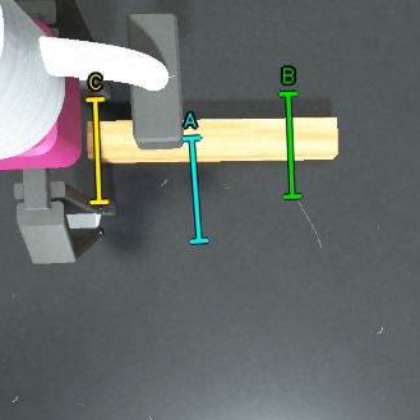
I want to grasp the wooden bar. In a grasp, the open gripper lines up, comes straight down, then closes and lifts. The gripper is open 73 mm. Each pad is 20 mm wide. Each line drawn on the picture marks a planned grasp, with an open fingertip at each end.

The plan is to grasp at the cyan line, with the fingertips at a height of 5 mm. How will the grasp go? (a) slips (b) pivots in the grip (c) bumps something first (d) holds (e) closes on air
c
